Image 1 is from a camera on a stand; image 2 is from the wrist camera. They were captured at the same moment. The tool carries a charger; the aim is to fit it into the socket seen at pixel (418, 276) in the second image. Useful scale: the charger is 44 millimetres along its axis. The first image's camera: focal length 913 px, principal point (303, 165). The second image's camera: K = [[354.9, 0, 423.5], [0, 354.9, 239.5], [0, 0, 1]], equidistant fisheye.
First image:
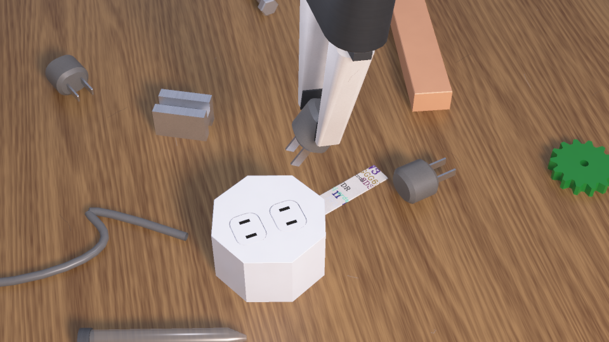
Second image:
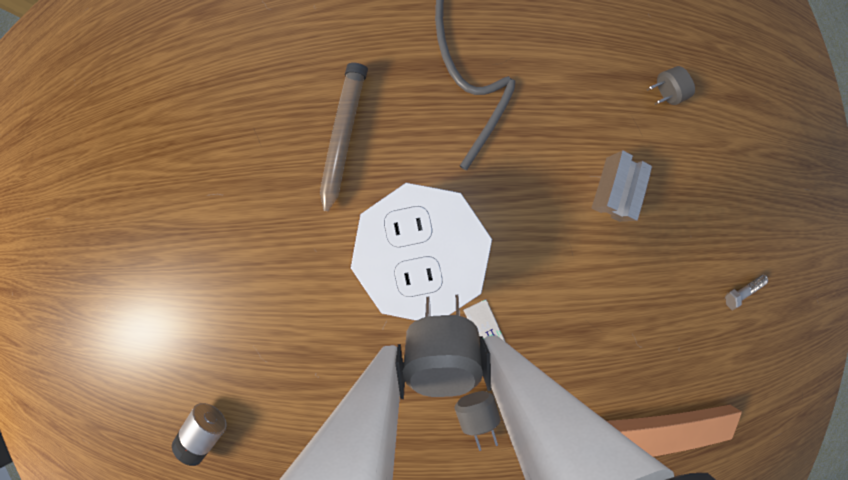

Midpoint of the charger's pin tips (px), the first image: (291, 157)
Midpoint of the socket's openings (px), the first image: (287, 215)
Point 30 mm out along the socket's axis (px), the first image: (287, 186)
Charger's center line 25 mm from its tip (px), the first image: (312, 132)
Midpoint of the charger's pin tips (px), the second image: (442, 300)
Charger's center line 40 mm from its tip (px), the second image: (442, 374)
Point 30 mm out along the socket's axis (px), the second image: (415, 284)
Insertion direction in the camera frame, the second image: [0.04, -0.01, 1.00]
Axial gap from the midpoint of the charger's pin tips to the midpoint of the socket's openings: 42 mm
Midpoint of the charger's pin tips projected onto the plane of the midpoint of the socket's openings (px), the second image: (441, 286)
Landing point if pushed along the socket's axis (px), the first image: (292, 199)
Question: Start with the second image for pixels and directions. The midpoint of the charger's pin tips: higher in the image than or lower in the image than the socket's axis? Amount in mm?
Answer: Lower, 5 mm
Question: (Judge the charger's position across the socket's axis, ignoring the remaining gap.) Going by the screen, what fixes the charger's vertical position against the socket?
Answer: Bring it higher
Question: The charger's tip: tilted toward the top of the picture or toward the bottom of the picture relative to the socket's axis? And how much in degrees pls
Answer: Up, 32°
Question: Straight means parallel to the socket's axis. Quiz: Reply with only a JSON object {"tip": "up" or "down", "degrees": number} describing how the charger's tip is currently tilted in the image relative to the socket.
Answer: {"tip": "up", "degrees": 32}
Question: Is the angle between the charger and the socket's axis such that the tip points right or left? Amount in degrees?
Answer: Right, 1°
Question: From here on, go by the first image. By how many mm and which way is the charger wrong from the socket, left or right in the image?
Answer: 3 mm right
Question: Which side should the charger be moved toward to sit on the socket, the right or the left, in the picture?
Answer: left
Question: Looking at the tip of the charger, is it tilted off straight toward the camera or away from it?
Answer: Toward
